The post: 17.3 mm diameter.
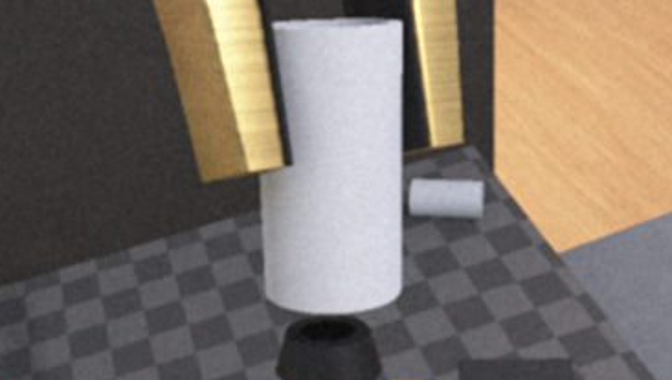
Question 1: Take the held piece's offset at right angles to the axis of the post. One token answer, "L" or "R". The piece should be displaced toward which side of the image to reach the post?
L
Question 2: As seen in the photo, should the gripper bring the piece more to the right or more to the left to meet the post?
It should bring it more to the left.
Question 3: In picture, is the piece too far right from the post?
Yes
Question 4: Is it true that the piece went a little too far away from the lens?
No
